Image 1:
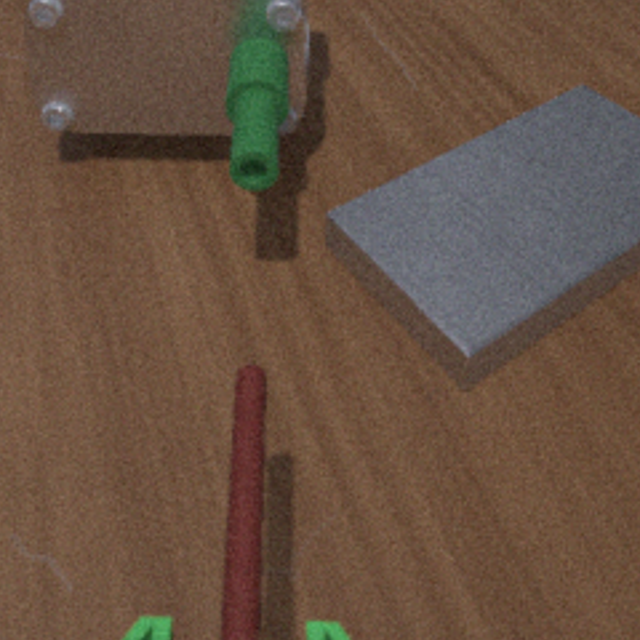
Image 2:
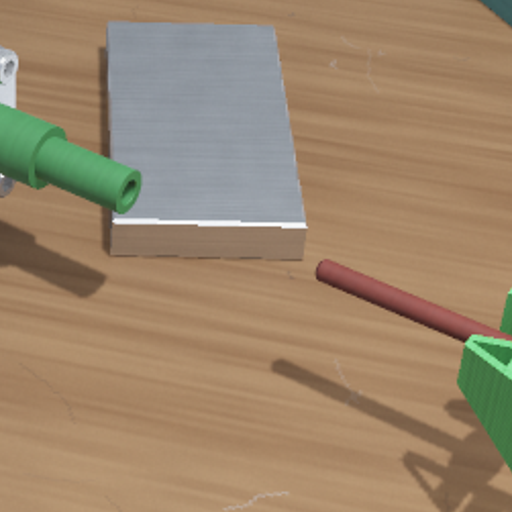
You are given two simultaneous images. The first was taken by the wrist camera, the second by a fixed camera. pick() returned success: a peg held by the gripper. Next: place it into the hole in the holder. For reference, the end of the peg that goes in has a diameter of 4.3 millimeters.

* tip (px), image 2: (319, 268)
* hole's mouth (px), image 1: (253, 171)
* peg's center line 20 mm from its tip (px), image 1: (245, 523)
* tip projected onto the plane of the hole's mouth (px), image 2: (132, 189)
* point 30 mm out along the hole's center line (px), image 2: (266, 250)
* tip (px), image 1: (251, 371)
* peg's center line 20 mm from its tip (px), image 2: (419, 310)
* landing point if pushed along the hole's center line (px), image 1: (259, 171)
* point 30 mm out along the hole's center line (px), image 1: (246, 309)
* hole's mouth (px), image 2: (129, 192)
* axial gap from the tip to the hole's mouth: 0.0404 m
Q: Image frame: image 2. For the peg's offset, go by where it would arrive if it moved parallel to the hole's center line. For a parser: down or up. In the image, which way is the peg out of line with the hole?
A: up
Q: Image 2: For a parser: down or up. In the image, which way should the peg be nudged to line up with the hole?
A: down
